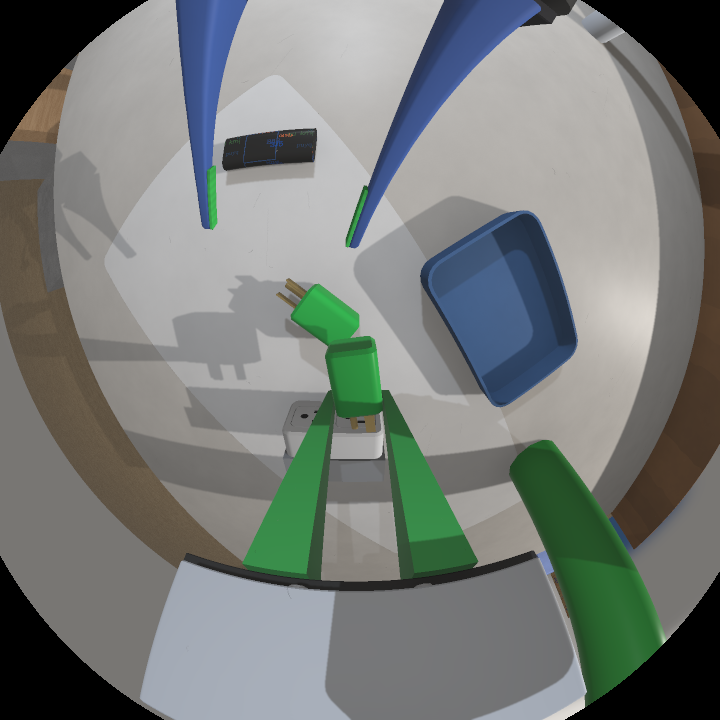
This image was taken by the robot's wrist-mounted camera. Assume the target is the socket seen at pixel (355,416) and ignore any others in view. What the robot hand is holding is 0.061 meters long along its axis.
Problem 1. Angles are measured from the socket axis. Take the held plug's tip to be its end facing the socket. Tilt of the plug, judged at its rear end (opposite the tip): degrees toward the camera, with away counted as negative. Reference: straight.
-3°
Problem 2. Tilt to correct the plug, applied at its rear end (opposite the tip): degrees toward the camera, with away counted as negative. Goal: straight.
3°
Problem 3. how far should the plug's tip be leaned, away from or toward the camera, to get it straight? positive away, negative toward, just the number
+3°
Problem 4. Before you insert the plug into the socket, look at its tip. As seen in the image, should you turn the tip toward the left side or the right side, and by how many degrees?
The left side, 8 degrees
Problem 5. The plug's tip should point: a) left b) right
a
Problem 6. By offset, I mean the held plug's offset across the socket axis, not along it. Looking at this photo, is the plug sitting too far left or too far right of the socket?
It's sitting too far right.
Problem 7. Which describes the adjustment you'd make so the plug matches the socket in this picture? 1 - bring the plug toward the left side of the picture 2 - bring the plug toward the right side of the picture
1
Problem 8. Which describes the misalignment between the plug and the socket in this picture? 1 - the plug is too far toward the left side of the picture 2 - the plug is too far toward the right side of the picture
2
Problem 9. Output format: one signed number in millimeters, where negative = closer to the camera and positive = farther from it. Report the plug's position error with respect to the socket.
-24.6
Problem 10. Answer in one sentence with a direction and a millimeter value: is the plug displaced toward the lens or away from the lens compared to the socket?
It is displaced 24.6 mm toward the lens.
